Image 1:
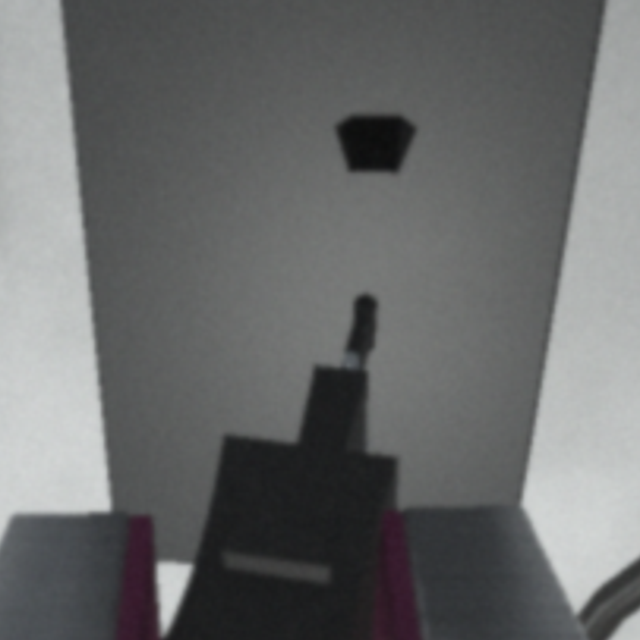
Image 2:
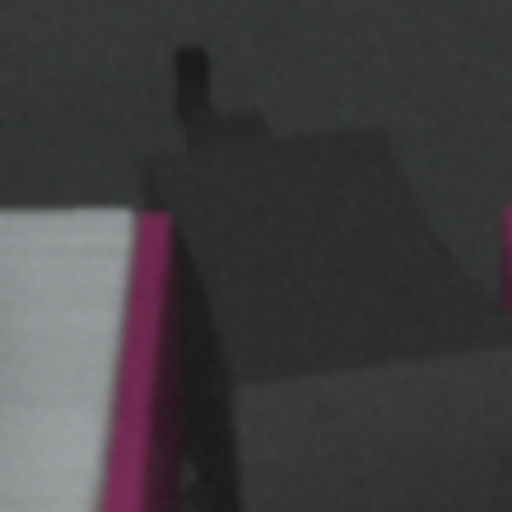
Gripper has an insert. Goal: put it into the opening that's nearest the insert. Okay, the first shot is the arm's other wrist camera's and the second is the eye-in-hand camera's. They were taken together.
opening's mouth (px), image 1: (364, 324)
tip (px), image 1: (365, 321)
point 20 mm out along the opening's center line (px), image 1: (360, 443)
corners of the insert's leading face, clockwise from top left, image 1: (358, 295), (374, 297), (372, 345), (357, 343)
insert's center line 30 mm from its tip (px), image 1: (303, 544)
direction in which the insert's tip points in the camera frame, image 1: [0.24, -0.73, 0.64]
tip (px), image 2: (193, 117)
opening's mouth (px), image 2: (193, 87)
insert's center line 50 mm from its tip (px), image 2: (371, 477)
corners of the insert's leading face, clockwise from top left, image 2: (180, 79), (201, 76), (207, 155), (186, 158)
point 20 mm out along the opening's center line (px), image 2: (203, 234)
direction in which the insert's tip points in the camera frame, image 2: [-0.21, -0.40, 0.89]
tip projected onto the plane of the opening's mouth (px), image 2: (193, 105)
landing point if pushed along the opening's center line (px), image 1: (365, 311)

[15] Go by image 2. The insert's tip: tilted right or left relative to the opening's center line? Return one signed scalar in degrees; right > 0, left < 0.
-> -9

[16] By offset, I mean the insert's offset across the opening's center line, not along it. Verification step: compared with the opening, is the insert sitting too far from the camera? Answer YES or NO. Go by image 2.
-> YES

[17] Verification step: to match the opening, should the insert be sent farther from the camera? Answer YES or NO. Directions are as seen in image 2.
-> NO

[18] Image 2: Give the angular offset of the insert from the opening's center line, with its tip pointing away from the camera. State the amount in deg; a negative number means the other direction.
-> 7

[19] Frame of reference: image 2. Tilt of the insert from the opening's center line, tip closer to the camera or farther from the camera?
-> farther

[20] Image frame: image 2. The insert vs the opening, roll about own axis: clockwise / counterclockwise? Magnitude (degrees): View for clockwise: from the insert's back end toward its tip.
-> counterclockwise, 1°
